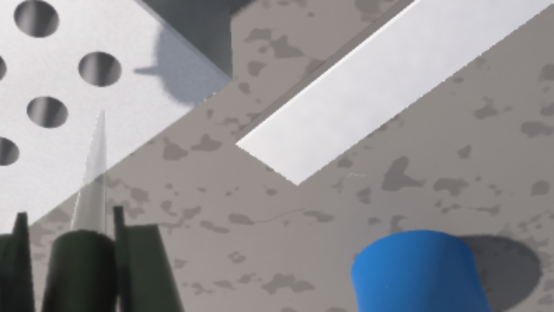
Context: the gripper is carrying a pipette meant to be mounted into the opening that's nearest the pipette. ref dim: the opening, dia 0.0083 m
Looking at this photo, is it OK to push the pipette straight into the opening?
Not yet. Shift the pipette 1.6 mm left. Then slide it straight in.
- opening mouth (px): [100, 69]
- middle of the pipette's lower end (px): [102, 112]
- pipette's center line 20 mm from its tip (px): [92, 194]
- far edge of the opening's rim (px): [97, 86]
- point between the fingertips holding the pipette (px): [75, 282]
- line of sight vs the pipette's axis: 41 deg
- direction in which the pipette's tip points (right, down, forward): [0.04, -0.68, 0.74]
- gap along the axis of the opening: 11.8 mm
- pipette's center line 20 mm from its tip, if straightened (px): [90, 193]
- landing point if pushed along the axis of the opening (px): [108, 71]
